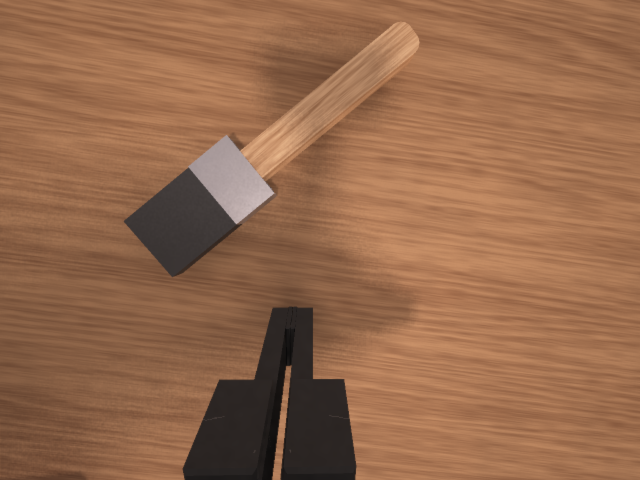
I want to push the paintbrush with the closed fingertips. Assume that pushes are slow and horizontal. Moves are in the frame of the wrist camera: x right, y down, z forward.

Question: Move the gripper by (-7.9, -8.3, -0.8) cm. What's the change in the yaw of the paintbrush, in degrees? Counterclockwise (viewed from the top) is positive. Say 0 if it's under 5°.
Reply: -35
